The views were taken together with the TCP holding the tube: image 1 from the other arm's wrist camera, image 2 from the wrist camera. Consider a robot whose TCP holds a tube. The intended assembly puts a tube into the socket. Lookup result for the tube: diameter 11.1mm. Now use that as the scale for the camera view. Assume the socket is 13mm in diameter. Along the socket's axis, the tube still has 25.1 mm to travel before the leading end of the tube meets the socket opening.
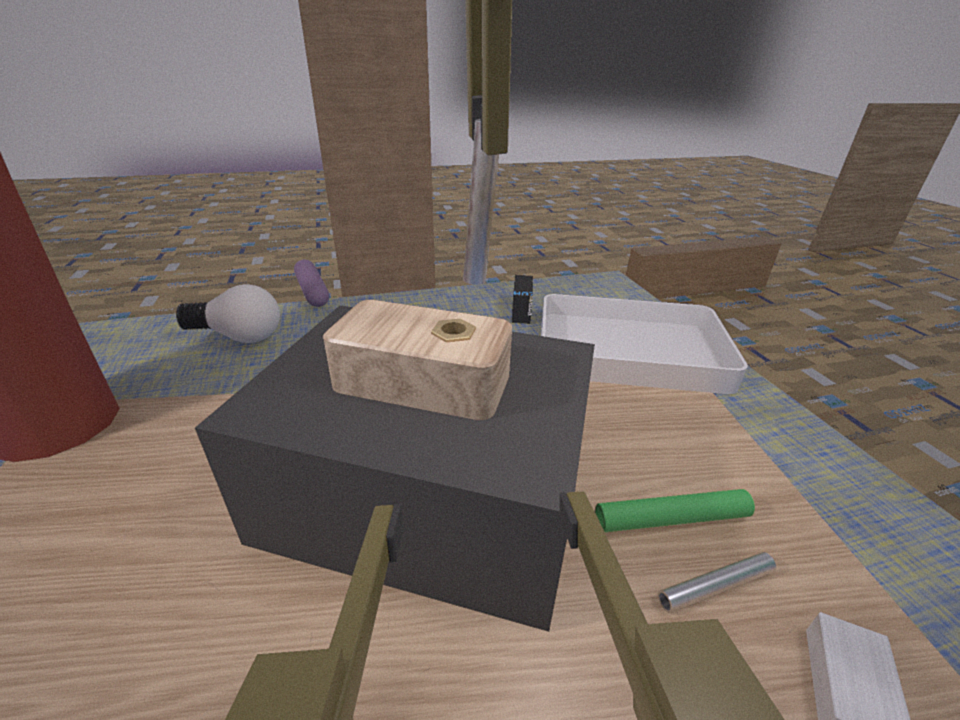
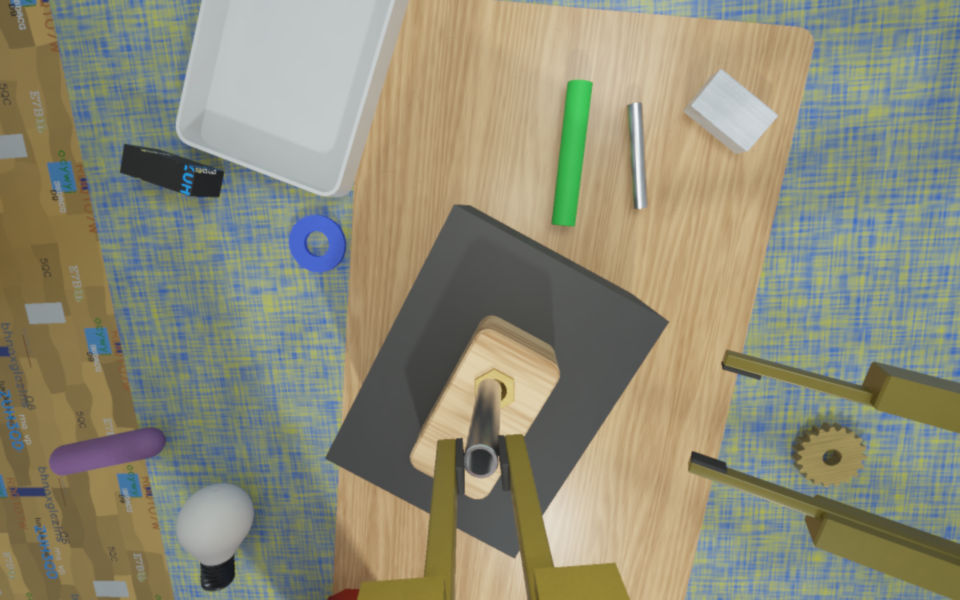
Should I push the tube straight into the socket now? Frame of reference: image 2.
Not yet. Tilt the tube's rear end 4° to the far side, pivoting on its tip. Shift the tube 2.6 mm right and 10.3 mm to the far side. Then slide it straight in.
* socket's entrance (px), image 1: (453, 328)
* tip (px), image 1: (474, 279)
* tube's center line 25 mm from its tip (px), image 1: (478, 229)
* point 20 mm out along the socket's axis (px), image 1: (453, 292)
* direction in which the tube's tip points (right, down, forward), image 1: [-0.09, 0.83, 0.55]
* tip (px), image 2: (489, 390)
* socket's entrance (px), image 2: (494, 391)
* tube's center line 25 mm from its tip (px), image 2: (486, 409)
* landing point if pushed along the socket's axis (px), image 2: (492, 371)
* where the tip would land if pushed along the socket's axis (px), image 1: (473, 325)
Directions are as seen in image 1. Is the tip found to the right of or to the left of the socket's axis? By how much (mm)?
10.1 mm right
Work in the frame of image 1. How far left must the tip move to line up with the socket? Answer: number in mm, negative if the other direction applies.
10.1
